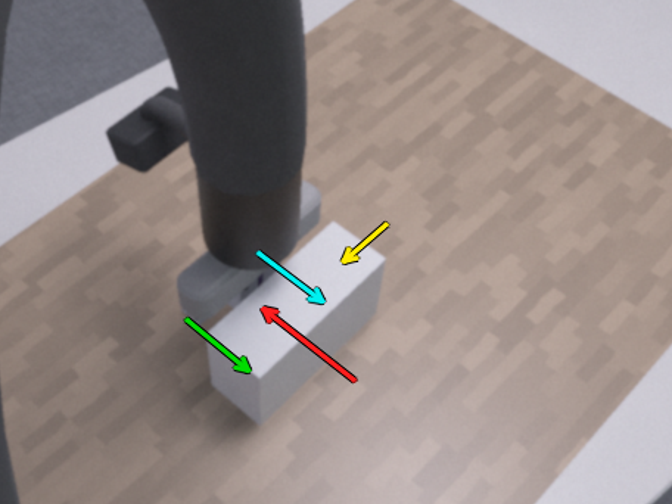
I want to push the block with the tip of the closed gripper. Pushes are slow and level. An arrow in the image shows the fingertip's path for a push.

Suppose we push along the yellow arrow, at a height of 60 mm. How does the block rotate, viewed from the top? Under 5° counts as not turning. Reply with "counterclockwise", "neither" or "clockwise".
neither
